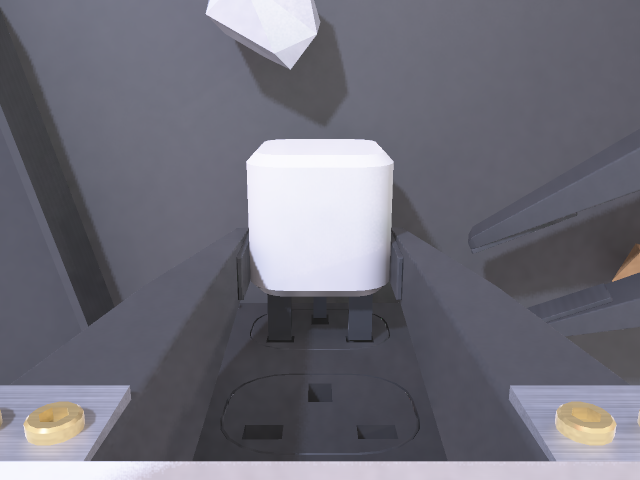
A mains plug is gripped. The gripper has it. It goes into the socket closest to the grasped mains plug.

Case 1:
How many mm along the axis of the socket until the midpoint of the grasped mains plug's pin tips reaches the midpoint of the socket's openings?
1 mm
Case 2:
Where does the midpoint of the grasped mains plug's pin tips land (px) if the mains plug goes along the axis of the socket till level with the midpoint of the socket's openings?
(320, 327)
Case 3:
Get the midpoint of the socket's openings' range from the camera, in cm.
17.1 cm
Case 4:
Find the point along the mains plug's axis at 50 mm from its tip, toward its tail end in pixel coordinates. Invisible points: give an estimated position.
(320, 153)
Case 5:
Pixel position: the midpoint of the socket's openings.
(320, 327)
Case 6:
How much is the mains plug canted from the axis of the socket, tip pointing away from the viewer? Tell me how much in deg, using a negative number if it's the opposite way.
5
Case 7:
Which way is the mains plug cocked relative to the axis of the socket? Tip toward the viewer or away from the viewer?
Away
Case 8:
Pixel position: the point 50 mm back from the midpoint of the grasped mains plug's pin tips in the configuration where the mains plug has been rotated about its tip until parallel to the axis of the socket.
(319, 152)
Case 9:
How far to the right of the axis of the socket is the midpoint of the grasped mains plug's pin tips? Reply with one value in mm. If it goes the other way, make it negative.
0
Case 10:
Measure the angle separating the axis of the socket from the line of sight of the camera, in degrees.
70°
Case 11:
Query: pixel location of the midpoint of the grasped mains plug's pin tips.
(320, 324)
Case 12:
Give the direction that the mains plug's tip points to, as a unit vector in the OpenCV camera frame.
[0.00, 0.96, 0.27]
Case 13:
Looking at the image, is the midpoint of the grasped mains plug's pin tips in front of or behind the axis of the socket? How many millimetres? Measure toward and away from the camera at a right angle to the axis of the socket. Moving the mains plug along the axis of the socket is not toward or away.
0 mm
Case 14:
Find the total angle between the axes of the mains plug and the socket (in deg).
5°
